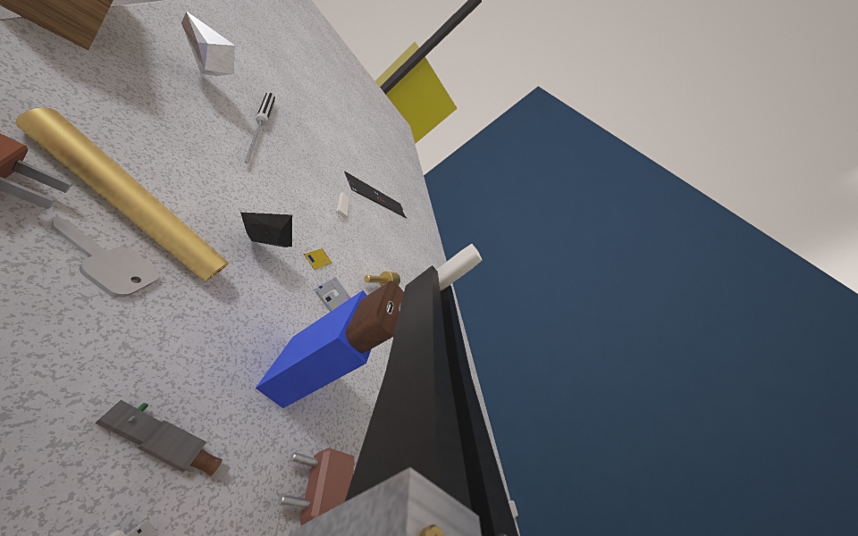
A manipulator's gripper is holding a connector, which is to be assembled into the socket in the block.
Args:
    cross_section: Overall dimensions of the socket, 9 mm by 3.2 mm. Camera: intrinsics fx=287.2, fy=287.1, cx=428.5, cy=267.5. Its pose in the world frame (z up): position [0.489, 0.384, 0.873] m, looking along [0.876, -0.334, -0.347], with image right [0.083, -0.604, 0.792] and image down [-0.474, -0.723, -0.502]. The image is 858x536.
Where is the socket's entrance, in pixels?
[390, 307]
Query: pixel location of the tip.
[400, 308]
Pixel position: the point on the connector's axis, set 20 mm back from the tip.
[430, 286]
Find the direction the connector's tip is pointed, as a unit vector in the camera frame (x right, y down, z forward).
[-0.76, 0.59, 0.27]
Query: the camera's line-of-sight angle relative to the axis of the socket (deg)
59
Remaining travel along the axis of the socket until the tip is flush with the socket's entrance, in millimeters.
7 mm
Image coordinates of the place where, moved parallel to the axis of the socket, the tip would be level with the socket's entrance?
[390, 314]
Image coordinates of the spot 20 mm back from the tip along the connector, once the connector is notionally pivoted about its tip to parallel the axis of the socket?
[431, 290]
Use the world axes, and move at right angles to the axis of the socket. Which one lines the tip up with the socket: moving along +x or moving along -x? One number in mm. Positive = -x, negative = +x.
-4
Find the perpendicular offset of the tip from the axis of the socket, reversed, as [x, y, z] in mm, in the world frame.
[4.2, 1.8, 0.0]
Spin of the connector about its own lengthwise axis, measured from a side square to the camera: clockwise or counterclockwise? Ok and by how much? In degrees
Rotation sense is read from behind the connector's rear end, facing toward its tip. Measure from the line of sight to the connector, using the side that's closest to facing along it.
Can't tell exactly from this view: probably between 12° counterclockwise and 42° counterclockwise. A closer look or another angle would help.
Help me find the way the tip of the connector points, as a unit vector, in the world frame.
[-0.11, -0.05, -0.99]
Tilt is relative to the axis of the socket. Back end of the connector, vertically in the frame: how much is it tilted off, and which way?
5°, up
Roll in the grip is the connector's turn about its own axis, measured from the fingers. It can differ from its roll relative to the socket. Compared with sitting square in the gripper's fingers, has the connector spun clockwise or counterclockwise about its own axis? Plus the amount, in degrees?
Can't tell exactly from this view: probably between 22° clockwise and 8° counterclockwise. A closer look or another angle would help.
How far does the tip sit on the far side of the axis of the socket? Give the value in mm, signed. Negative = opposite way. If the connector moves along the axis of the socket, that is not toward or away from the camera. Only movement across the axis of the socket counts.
-3
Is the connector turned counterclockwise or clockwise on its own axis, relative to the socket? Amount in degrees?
Hard to tell from this view: probably between 21° clockwise and 8° counterclockwise. A closer look or another angle would help.
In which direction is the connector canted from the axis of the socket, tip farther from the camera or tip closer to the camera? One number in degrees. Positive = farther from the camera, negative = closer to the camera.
-4
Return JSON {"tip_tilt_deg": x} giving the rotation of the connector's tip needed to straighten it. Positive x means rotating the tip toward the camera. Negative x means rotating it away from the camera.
{"tip_tilt_deg": -4}
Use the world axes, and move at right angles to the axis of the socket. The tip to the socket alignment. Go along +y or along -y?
+y
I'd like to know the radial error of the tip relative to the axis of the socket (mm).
5
